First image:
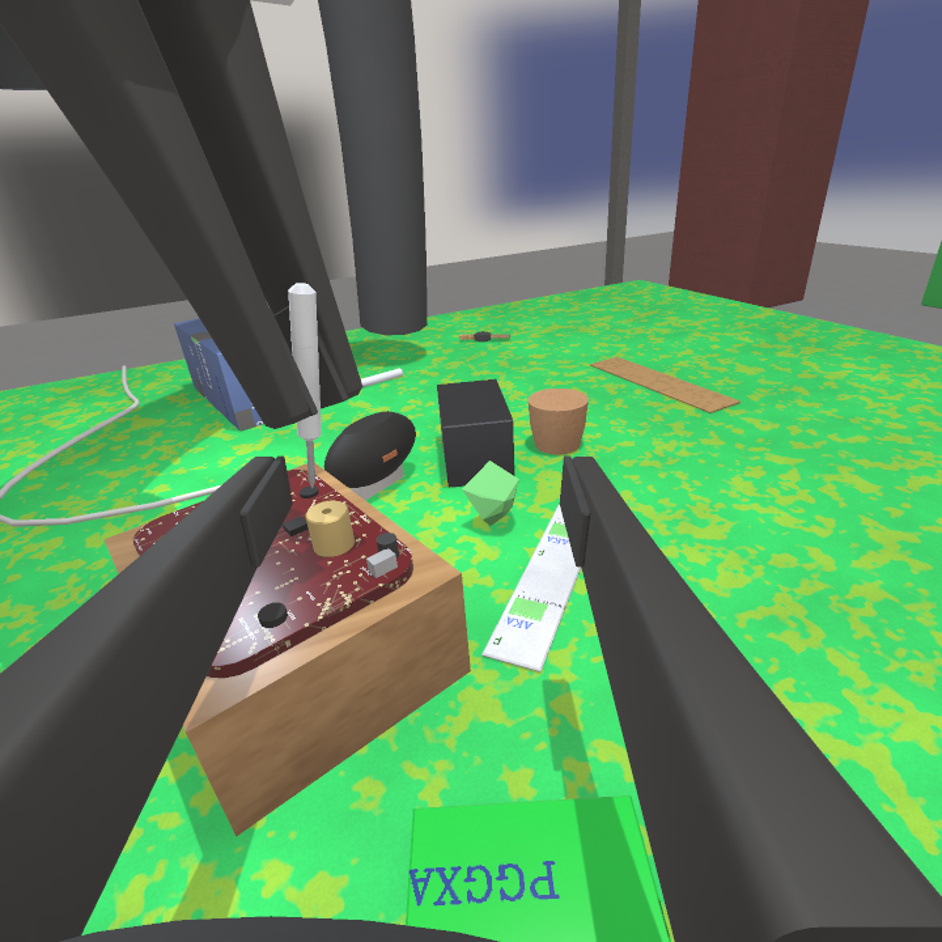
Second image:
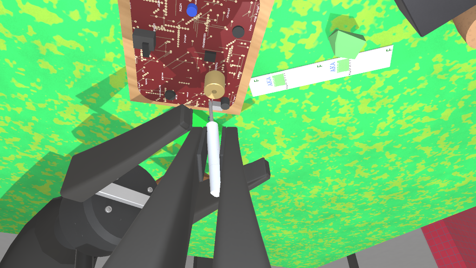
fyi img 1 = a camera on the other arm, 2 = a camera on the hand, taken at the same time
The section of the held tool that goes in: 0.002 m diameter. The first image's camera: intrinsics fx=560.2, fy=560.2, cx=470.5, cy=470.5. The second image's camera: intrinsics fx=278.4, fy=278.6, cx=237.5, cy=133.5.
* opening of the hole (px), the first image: (326, 511)
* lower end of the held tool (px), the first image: (312, 488)
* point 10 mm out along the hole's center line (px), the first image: (320, 482)
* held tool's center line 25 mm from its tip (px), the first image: (308, 408)
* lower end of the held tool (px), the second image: (210, 99)
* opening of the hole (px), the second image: (214, 91)
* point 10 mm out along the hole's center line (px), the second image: (213, 103)
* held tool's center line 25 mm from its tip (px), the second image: (212, 137)
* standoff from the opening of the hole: 8 mm
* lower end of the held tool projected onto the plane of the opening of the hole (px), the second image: (210, 89)
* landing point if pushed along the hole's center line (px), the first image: (318, 512)

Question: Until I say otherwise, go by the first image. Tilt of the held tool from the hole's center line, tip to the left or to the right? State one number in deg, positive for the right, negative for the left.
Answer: -8
